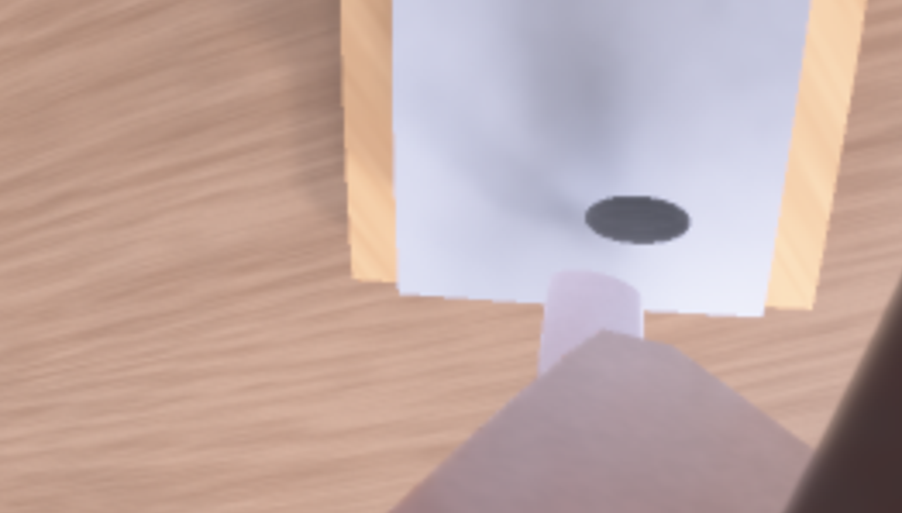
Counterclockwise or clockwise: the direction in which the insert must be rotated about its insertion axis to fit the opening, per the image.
counterclockwise

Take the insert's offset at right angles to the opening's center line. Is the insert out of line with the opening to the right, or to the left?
left

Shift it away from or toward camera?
Toward

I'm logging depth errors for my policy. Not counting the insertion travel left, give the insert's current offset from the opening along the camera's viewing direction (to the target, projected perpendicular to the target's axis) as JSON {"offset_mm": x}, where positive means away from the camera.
{"offset_mm": 3.9}

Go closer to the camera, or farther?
Closer.
